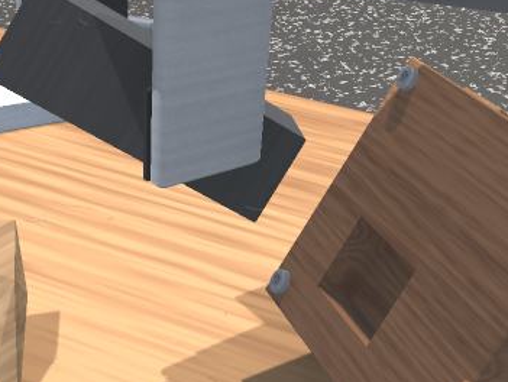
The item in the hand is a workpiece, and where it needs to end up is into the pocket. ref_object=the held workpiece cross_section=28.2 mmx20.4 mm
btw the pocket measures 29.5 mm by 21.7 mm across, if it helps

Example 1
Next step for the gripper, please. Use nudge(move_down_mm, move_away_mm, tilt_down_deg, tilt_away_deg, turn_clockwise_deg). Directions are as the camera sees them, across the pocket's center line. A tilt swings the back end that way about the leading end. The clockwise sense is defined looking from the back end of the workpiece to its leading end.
nudge(15.1, 2.8, 5, -19, 1)
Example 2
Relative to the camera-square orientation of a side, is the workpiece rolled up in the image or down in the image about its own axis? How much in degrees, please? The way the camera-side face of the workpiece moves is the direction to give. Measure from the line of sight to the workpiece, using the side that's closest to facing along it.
9 degrees down
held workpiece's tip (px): (275, 166)
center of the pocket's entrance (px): (364, 278)
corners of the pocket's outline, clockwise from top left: (361, 215), (416, 270), (366, 346), (316, 286)
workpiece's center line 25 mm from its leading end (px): (172, 108)
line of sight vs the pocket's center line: 53 degrees
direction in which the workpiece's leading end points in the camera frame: [0.81, 0.48, 0.34]
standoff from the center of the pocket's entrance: 0.037 m
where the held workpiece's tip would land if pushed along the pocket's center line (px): (396, 224)
